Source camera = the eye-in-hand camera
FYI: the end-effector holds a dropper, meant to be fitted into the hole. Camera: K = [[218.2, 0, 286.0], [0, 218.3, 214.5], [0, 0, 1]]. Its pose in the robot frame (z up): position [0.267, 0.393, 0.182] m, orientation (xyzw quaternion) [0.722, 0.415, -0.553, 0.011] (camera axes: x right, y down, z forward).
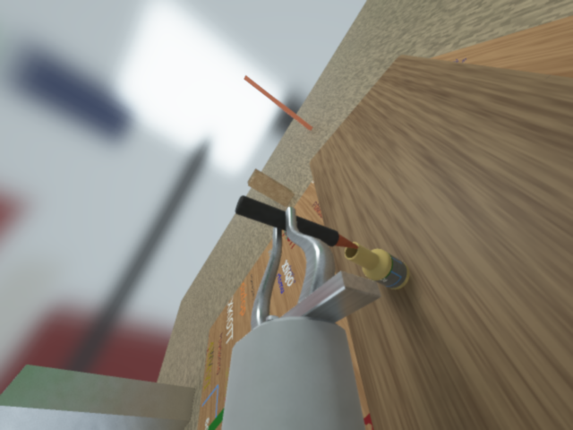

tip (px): [357, 247]
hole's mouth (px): [351, 250]
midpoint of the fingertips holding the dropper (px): [283, 217]
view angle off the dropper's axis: 50°
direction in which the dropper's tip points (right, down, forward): [0.88, 0.33, 0.35]
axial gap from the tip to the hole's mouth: 0.3 mm
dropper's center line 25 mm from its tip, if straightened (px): [334, 234]
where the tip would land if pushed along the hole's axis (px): [358, 247]

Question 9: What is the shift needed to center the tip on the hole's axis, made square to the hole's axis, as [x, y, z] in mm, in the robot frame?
[-1.9, -6.5, 0.0]

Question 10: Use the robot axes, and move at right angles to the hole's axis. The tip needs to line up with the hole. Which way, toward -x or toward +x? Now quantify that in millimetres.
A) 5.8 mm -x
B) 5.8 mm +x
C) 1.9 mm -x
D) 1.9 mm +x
C

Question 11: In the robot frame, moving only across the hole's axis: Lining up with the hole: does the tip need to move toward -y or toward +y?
-y

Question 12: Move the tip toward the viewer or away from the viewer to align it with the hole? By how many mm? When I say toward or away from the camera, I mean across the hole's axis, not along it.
4.9 mm away

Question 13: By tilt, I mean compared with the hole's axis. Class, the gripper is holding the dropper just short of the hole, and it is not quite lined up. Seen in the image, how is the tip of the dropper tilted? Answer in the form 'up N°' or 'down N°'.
up 8°

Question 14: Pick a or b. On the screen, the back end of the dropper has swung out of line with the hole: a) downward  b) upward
a

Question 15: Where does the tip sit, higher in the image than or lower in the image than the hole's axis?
higher

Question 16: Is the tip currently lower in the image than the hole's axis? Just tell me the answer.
no

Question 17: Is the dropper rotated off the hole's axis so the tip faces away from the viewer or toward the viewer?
toward

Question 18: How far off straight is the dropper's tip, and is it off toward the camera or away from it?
2°, toward the camera
